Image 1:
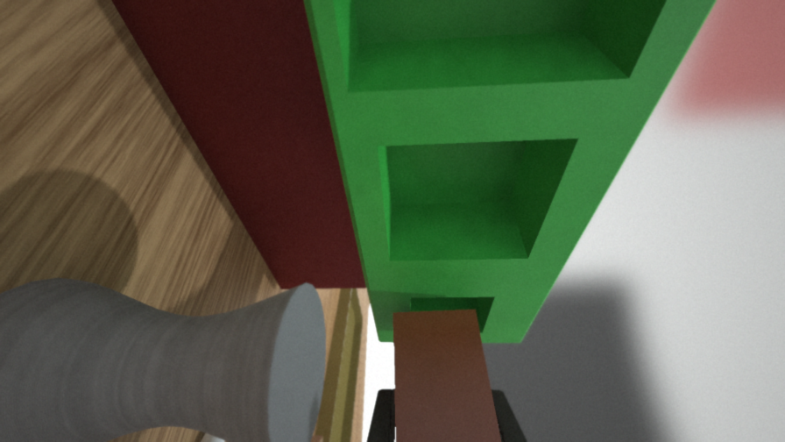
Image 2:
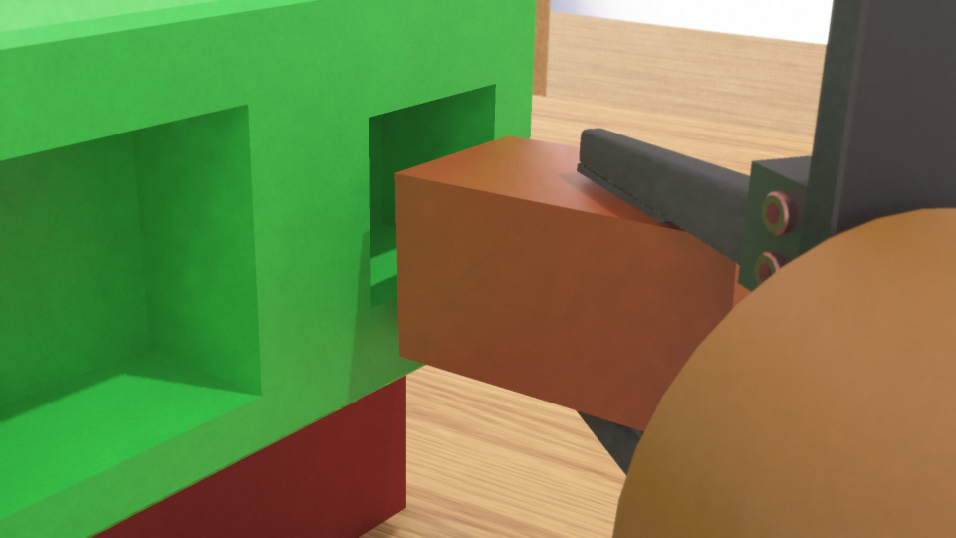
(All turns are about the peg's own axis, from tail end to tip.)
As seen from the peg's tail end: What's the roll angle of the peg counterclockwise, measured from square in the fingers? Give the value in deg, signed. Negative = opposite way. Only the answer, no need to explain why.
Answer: 0
